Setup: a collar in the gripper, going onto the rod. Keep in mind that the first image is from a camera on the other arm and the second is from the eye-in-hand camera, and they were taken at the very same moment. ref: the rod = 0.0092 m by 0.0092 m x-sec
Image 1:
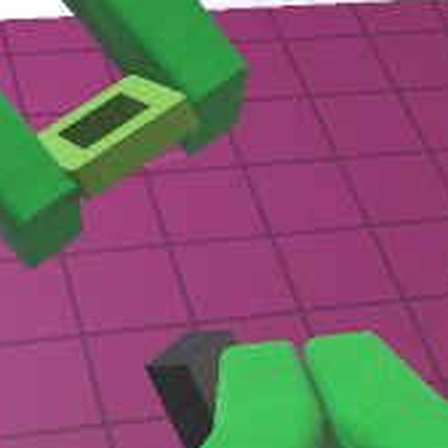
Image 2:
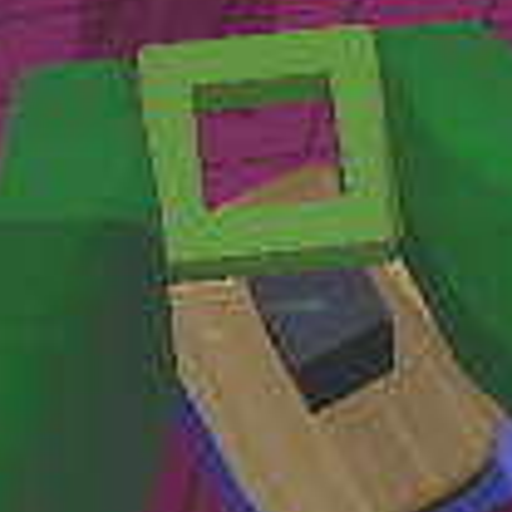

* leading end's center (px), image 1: (118, 150)
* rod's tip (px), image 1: (187, 347)
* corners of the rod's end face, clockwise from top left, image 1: (143, 366), (187, 331), (231, 329), (187, 365)
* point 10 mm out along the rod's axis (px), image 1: (156, 282)
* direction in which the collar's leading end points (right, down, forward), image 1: [0.40, 0.74, 0.55]
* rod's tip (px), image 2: (317, 294)
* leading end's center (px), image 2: (267, 167)
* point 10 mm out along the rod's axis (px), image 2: (312, 271)
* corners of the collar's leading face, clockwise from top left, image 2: (139, 75), (368, 52), (401, 263), (160, 287)
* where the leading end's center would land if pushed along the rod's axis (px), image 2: (288, 249)
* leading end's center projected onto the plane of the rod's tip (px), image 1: (210, 346)

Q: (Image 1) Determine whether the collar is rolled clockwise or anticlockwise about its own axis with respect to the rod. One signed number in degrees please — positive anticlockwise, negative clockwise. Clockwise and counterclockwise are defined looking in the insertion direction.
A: -22

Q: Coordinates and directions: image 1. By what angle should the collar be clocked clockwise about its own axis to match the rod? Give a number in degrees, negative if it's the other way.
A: -22

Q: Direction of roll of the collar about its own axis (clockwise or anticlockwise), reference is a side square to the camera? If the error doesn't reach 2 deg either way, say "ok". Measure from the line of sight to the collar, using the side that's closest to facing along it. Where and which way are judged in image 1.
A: anticlockwise

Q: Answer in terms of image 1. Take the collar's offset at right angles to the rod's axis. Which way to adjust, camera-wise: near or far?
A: Far.

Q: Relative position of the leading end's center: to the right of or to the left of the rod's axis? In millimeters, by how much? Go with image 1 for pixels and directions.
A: right, 2.9 mm

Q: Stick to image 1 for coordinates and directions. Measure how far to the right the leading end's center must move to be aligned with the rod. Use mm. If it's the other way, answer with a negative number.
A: -2.9

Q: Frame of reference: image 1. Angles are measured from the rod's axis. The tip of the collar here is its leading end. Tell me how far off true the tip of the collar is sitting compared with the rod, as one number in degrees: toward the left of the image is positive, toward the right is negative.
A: -2°

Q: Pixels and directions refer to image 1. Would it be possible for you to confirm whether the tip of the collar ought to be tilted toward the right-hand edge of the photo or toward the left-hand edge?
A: It ought to be tilted toward the left-hand edge.

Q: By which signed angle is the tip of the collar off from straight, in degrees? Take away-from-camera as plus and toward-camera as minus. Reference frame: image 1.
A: +12°

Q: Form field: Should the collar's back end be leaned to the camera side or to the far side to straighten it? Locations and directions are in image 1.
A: The back end should be leaned 12° to the far side.

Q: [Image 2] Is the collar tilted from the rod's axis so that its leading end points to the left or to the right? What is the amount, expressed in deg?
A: left, 4 deg

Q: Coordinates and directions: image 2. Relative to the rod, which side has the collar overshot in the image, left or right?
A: Left

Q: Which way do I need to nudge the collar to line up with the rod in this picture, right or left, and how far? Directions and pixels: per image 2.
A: Right, 2.3 mm

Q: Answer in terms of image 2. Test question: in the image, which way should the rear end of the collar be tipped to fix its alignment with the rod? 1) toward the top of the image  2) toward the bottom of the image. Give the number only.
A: 2

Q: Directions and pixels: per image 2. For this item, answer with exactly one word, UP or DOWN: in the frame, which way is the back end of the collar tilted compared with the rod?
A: UP

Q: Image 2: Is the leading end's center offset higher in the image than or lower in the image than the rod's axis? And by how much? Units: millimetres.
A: higher, 3.9 mm

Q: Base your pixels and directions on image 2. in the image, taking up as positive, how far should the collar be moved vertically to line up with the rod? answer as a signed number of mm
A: -3.9 mm
